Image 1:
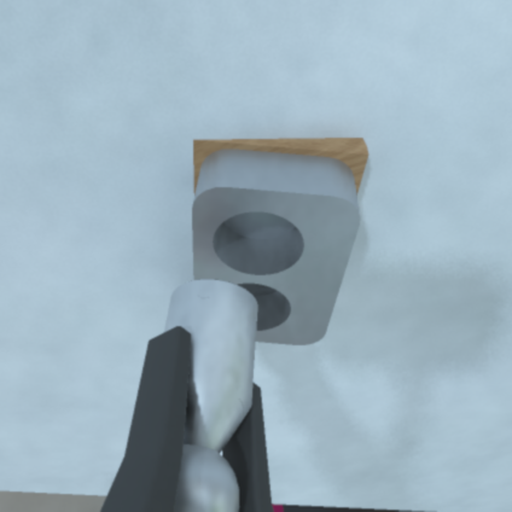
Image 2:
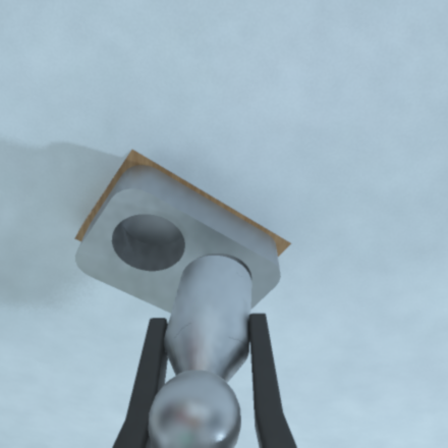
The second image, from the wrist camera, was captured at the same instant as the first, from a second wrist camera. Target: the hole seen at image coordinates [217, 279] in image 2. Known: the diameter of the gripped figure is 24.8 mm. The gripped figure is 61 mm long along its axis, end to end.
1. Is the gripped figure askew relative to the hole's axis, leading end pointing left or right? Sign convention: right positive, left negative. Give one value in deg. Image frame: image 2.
+5

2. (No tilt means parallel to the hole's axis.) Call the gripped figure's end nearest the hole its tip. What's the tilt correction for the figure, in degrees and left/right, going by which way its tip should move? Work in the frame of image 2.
5° left

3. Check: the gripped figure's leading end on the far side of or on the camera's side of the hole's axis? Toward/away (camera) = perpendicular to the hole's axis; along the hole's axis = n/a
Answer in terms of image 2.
Camera's side

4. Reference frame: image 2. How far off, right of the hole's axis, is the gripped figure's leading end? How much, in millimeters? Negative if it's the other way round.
-0.6

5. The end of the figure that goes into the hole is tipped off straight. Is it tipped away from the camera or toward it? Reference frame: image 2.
away

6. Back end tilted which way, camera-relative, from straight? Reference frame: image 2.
Toward the camera.
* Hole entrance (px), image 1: (258, 245)
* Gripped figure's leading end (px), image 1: (214, 302)
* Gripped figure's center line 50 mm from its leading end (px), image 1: (188, 501)
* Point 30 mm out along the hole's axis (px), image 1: (252, 331)
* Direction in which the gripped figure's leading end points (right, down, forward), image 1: [0.08, -0.75, 0.65]
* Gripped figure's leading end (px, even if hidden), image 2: (216, 283)
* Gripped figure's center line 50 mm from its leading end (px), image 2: (195, 421)
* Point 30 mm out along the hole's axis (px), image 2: (216, 341)
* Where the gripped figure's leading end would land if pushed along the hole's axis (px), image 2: (217, 252)
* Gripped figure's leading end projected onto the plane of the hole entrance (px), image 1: (220, 260)
